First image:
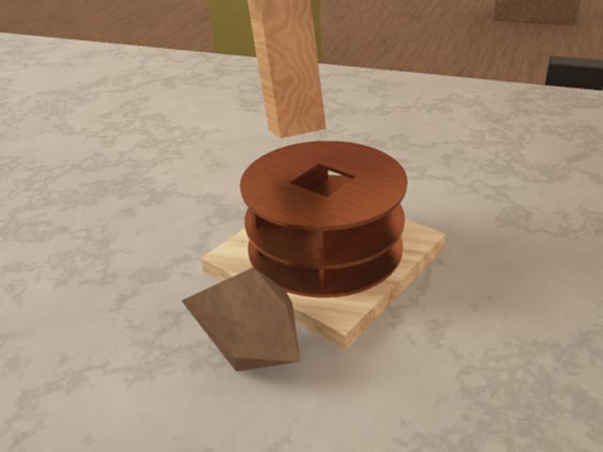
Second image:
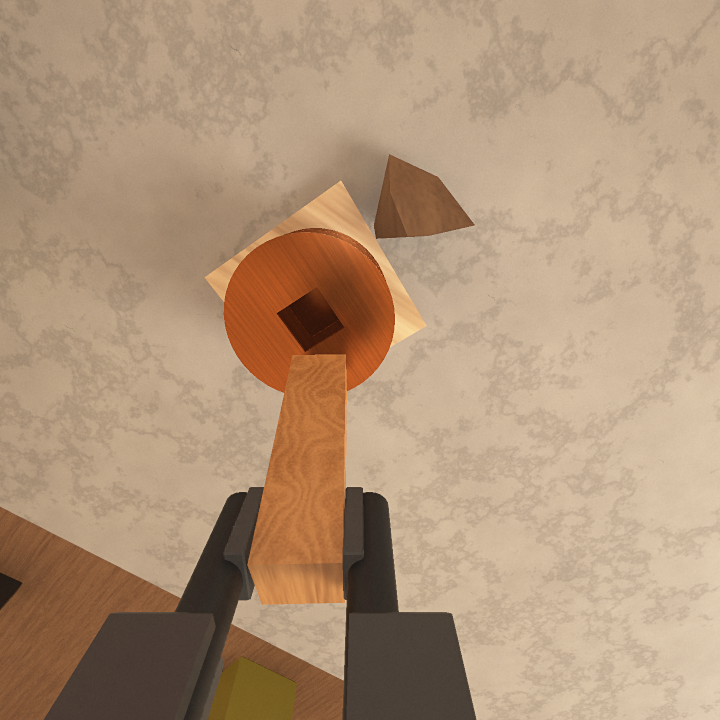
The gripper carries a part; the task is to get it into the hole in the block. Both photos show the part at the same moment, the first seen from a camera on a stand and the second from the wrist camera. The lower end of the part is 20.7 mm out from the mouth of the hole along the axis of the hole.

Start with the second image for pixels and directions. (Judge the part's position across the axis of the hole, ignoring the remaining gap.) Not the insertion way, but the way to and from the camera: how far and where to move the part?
19.1 mm closer to the camera
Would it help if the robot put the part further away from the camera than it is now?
No
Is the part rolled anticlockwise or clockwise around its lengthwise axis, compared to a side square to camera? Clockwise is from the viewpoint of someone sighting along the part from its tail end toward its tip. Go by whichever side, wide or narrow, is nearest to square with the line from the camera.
Anticlockwise
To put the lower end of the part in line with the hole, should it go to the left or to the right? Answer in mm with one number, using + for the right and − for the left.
-13.1
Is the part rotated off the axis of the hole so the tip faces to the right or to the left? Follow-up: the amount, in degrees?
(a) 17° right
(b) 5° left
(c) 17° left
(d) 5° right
b
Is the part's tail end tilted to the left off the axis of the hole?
No
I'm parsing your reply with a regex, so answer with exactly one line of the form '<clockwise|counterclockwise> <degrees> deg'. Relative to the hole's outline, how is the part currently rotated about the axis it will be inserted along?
clockwise 32 deg
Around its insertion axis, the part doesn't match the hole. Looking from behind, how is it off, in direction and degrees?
Clockwise by 32°
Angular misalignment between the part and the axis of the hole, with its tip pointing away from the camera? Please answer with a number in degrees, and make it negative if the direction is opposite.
-13
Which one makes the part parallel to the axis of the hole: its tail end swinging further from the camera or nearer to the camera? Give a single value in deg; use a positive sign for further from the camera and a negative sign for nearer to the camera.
-13
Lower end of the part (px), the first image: (296, 129)
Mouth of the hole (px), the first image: (322, 179)
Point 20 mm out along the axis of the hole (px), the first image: (321, 146)
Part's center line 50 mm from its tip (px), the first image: (282, 34)
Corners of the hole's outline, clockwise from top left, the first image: (289, 182), (318, 163), (356, 176), (327, 197)
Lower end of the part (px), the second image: (320, 375)
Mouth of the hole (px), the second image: (310, 320)
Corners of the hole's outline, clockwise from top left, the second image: (276, 313), (316, 286), (344, 327), (305, 352)
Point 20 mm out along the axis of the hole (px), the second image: (305, 332)
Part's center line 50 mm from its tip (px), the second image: (312, 456)
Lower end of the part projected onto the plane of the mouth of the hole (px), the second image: (324, 359)
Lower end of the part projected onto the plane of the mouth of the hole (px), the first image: (298, 163)
